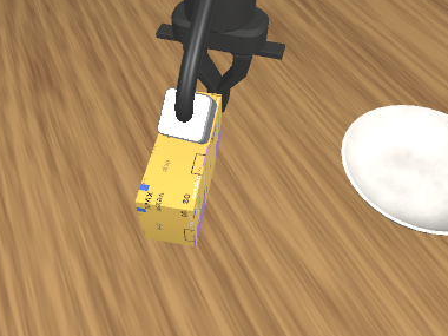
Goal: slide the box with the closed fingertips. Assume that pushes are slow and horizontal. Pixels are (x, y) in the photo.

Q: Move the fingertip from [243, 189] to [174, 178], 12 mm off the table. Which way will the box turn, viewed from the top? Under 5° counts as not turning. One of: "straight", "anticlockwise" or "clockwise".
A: clockwise
